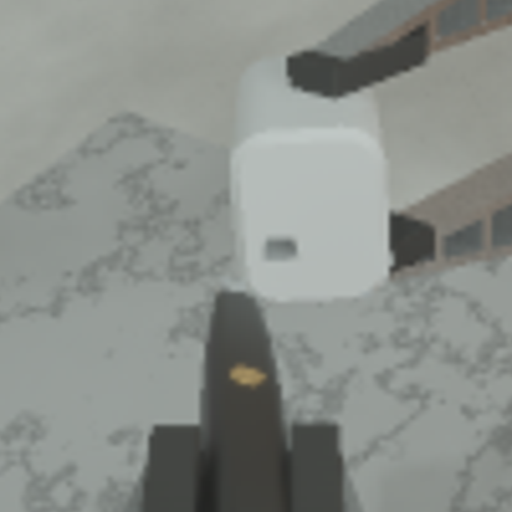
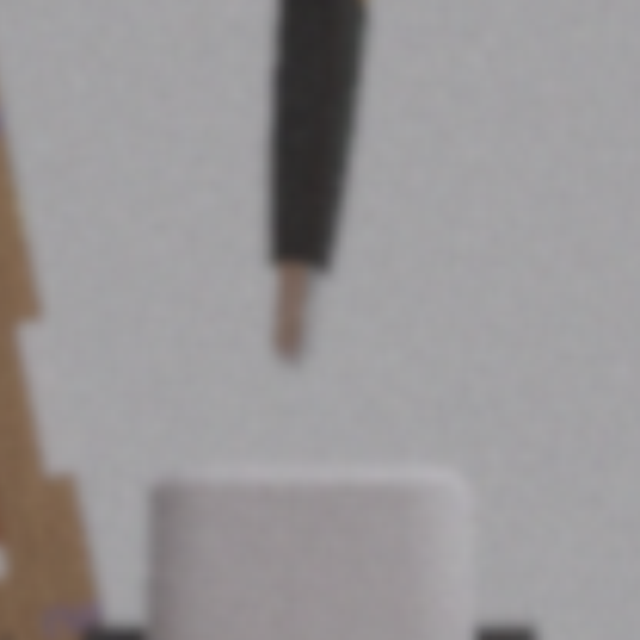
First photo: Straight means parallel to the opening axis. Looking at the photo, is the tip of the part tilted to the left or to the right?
To the left.
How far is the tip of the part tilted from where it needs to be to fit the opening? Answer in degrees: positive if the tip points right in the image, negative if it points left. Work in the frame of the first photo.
-3°
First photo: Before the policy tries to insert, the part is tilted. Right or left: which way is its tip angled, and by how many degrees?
Left, 3 degrees
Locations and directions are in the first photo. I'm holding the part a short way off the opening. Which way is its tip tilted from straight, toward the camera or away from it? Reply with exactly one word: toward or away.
away
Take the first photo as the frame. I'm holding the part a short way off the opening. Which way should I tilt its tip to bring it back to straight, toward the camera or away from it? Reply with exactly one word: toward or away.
toward
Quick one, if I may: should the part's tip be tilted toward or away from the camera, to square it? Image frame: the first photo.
Toward
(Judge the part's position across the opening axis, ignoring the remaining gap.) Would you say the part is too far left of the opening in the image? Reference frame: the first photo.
Yes
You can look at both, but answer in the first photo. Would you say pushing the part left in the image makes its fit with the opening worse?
Yes
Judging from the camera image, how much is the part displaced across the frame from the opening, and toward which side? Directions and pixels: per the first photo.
7.5 mm toward the left
